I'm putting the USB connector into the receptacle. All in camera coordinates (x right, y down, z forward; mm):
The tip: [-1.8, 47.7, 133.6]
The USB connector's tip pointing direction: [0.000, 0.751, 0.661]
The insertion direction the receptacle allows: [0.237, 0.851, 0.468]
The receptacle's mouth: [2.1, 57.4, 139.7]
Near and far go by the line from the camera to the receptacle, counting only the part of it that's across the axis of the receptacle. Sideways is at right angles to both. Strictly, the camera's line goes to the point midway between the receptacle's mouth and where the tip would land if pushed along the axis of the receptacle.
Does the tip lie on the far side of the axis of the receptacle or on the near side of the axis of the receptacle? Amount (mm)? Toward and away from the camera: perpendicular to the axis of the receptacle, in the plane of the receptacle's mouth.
0.4 mm to the near side
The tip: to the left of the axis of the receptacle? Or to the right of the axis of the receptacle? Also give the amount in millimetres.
1.2 mm left
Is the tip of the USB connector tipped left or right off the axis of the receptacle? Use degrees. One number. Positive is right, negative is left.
-9.5
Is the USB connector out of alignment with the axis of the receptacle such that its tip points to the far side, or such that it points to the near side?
Far side
